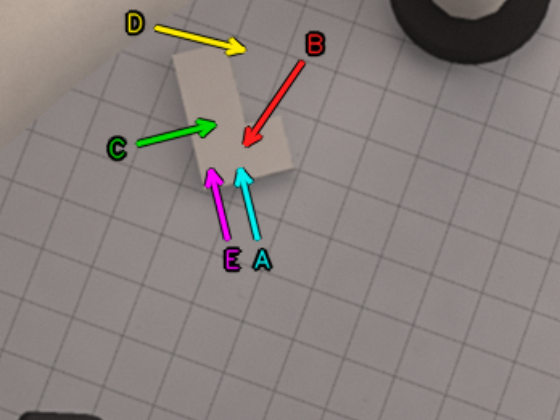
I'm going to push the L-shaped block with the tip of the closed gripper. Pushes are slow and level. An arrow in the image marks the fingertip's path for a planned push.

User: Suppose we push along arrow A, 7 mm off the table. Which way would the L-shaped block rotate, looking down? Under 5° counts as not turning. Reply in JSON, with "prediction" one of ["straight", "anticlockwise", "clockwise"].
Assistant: {"prediction": "straight"}
